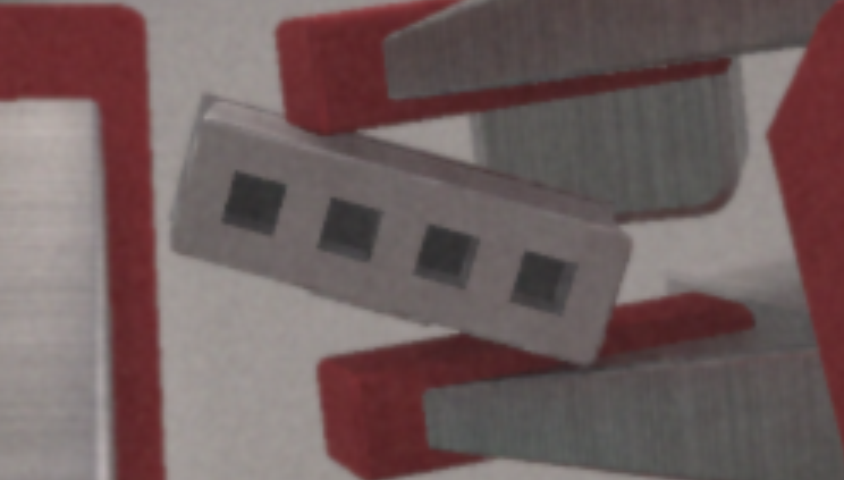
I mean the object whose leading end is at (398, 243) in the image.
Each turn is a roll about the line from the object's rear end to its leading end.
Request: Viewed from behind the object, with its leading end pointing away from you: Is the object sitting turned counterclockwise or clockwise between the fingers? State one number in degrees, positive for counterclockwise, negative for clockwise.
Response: +23
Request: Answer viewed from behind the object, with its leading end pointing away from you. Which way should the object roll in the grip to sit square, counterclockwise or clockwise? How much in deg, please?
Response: clockwise, 23°
